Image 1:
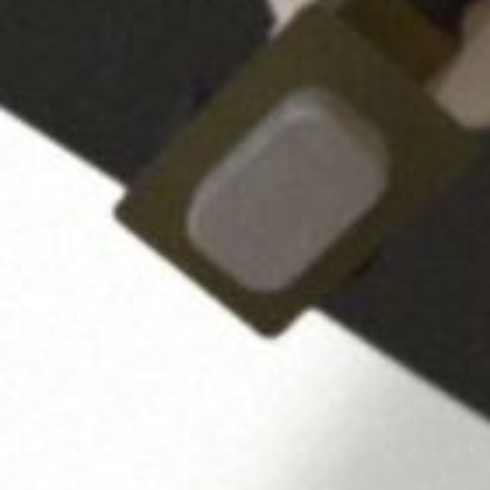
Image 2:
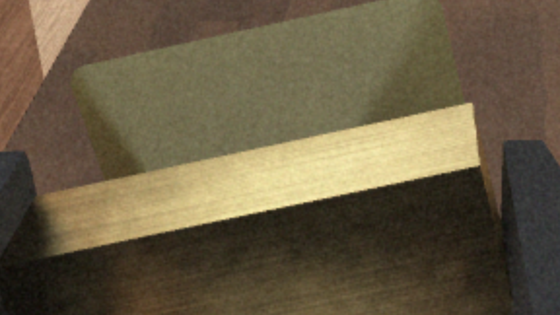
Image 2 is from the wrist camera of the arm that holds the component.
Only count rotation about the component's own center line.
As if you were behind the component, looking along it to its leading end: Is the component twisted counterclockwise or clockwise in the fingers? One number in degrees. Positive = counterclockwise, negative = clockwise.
12
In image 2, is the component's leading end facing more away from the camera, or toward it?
away
